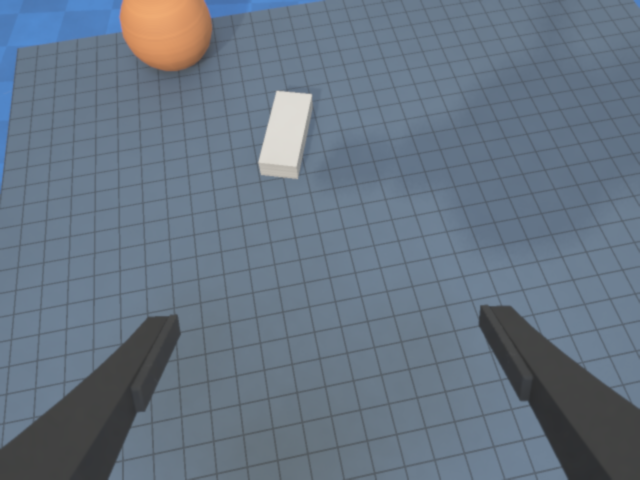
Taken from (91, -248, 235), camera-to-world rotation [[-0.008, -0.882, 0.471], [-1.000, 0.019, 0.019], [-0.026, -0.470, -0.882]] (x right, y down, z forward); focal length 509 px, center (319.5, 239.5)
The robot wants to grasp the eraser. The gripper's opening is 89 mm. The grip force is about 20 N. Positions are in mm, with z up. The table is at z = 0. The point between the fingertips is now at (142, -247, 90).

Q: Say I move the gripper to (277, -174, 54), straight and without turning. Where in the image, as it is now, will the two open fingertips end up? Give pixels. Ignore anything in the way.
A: (85, 84) and (266, 77)

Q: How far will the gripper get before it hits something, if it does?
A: All the way

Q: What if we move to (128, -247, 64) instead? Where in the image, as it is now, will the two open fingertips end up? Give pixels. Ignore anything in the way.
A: (195, 389) and (465, 381)

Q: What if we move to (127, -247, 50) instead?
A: (205, 400) and (457, 393)

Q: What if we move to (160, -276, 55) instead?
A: (286, 306) and (525, 299)
